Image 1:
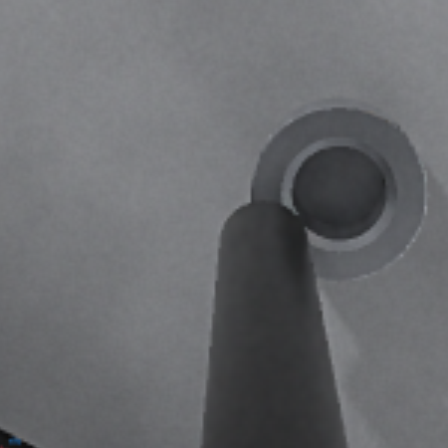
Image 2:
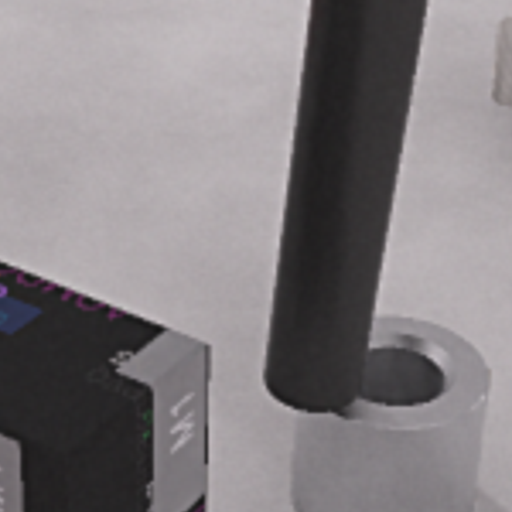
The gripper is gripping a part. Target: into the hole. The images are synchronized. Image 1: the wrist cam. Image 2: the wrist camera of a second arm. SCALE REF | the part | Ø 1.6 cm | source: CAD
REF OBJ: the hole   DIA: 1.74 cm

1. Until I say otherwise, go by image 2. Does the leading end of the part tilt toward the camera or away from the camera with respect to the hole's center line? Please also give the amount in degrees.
Away, 5°
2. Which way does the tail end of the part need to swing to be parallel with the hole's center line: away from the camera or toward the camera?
Away
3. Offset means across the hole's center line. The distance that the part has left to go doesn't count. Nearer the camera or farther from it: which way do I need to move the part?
Farther from it.
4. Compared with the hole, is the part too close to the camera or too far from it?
Too close
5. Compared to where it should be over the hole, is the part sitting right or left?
left
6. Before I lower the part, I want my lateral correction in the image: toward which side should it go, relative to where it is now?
The right.
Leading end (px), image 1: (263,244)
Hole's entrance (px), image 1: (339,194)
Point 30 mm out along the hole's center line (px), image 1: (340,220)
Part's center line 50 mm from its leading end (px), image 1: (268,337)
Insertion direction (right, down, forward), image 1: [0.00, -0.19, 0.98]
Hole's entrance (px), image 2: (394,368)
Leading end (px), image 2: (312,379)
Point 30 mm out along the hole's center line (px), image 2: (408,212)
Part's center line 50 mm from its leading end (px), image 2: (352,115)
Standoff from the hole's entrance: 3.1 mm
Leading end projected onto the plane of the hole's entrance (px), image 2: (311,394)
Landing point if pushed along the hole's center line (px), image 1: (264,241)
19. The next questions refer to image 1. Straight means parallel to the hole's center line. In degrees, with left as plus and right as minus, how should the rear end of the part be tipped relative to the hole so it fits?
+4°
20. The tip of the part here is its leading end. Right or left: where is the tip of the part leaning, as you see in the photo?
left
